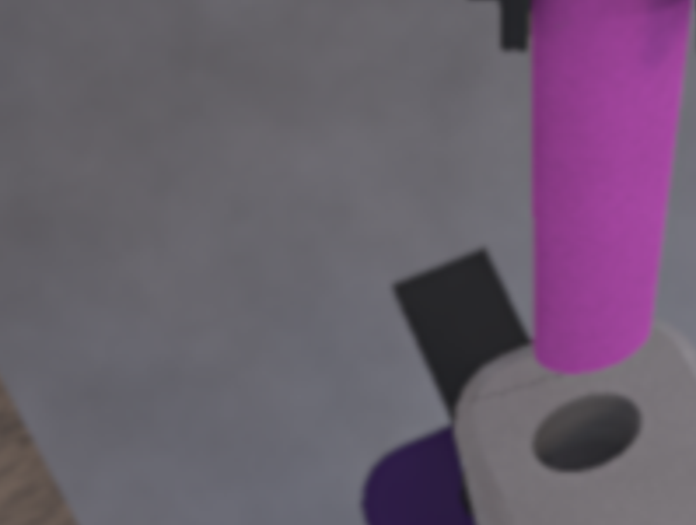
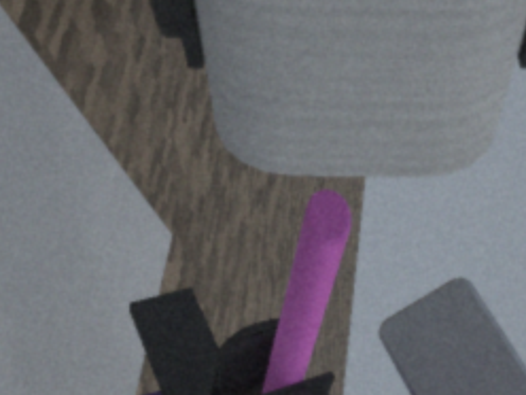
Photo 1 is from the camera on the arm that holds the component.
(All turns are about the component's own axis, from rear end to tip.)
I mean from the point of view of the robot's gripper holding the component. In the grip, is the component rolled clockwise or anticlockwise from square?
anticlockwise
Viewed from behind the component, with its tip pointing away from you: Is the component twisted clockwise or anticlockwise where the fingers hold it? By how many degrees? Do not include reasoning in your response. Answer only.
27° anticlockwise
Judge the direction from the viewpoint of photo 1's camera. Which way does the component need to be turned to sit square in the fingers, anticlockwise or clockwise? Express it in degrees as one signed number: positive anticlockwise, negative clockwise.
-27
